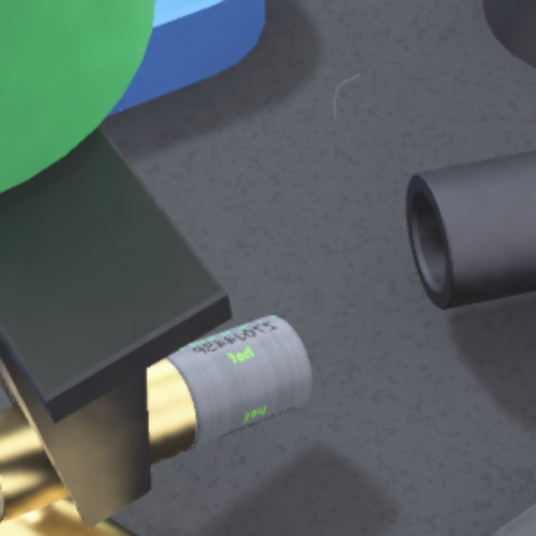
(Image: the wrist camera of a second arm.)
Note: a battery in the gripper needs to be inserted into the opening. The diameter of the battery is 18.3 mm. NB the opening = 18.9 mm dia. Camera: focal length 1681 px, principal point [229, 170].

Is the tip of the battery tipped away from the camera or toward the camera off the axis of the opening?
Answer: away
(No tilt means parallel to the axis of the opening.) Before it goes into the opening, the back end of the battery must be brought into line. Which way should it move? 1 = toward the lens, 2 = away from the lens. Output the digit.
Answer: 2
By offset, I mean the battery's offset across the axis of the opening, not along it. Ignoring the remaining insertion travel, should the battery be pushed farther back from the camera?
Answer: Yes.
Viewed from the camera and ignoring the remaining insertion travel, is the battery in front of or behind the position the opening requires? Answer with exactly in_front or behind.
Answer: in_front
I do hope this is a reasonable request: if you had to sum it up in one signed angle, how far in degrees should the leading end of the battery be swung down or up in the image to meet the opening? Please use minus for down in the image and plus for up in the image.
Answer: -7°
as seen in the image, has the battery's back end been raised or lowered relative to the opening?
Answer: it's been lowered.
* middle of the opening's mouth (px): [427, 241]
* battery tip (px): [284, 360]
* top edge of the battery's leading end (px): [270, 315]
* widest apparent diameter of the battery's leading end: 96 px
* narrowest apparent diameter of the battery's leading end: 48 px
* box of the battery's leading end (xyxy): [257, 315, 313, 406]
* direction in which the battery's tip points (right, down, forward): [0.82, -0.24, 0.51]
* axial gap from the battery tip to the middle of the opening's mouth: 35.1 mm
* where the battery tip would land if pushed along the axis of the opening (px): [458, 324]
